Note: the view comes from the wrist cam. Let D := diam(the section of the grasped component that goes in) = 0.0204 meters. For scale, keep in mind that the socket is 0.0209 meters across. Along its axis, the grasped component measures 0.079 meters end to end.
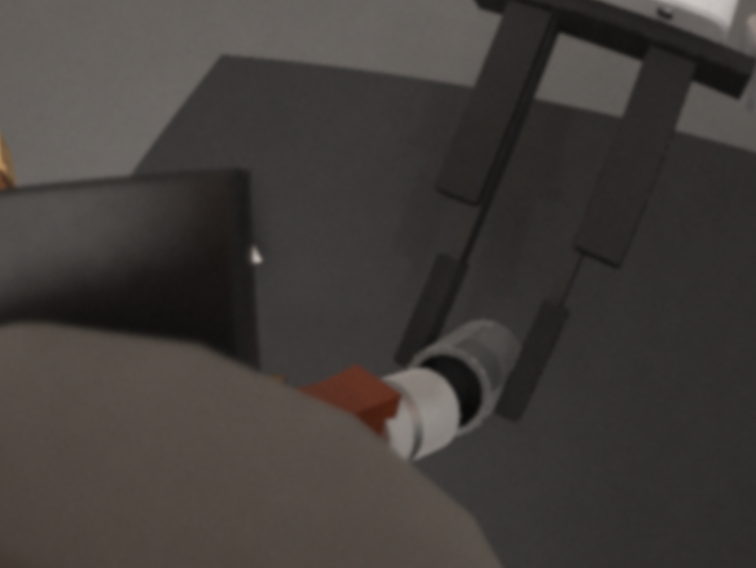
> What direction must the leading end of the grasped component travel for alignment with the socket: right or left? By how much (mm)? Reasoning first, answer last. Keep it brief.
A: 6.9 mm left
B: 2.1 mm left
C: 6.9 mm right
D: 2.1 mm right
Tip at (427, 408), socket at (445, 392)
Gap along the axis ≈ 19.5 mm
Pushed straight in, it lands at (452, 386)
Its miss has a component of 7.4 px right
Scale that way ≈ 3.5 px/mm
Offset = 7.4 / 3.5 = 2.1 mm
=> B
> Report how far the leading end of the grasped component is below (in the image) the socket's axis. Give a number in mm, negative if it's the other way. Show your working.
Tip at (427, 408), socket at (445, 392)
Gap along the axis ≈ 19.5 mm
Pushed straight in, it lands at (452, 386)
Its miss has a component of 6.9 px up in the image
Scale that way ≈ 3.51 px/mm
Offset = 6.9 / 3.51 = 2.0 mm
=> -2.0
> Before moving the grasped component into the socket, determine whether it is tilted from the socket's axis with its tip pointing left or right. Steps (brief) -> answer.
Tip at (427, 408)
10 mm back along its center line: (400, 418)
If it were straight, that would be at (412, 421)
The difference has a component of 13.0 px left
At about 4.04 px/mm, that's 13.0 / 4.04 = 3.2 mm
Its tail end leans asin(3.2 / 10) = 19° that way, so its tip points right
=> right
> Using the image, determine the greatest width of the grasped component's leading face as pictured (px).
79 px
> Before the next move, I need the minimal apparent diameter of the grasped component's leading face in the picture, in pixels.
58 px
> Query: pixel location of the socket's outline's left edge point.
(409, 387)
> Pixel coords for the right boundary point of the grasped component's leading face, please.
(459, 417)
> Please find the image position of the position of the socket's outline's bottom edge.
(443, 428)
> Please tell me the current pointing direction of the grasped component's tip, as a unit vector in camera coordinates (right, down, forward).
[0.71, -0.12, 0.70]
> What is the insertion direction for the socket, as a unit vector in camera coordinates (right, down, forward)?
[0.44, -0.16, 0.88]
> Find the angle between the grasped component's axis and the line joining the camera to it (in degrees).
42 degrees
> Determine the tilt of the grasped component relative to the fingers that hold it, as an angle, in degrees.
46 degrees
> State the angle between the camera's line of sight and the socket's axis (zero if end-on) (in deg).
25 degrees
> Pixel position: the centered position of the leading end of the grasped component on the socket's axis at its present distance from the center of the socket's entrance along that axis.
(419, 414)
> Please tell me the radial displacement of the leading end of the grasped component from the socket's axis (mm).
2.9 mm
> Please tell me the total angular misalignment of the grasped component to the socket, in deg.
19 degrees
